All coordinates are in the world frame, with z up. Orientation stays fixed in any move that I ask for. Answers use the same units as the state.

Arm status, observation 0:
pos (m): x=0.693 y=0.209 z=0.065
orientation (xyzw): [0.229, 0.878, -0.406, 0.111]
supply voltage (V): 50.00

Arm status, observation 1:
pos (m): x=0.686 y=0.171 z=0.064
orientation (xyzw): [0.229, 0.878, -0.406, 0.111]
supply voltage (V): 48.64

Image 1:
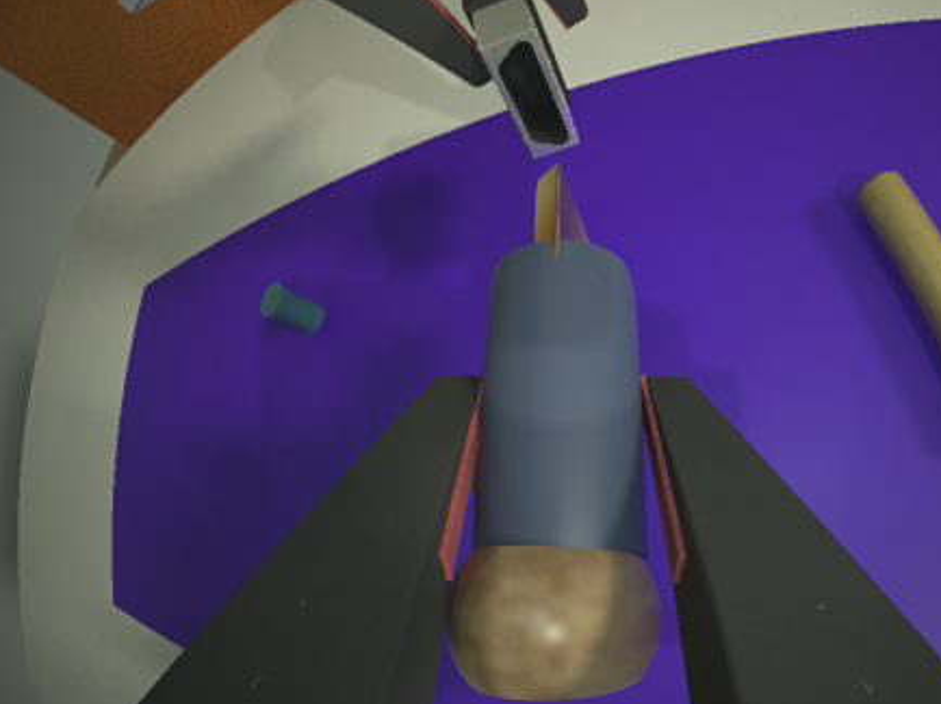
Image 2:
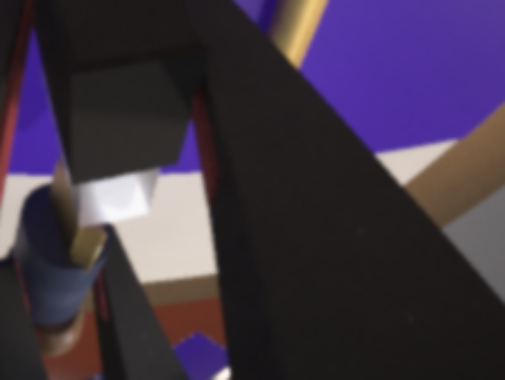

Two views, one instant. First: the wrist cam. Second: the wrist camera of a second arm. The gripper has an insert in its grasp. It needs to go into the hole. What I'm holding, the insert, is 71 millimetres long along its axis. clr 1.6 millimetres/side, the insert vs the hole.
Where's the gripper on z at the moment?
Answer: 0.064 m
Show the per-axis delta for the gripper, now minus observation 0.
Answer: x=-0.007 y=-0.038 z=-0.001
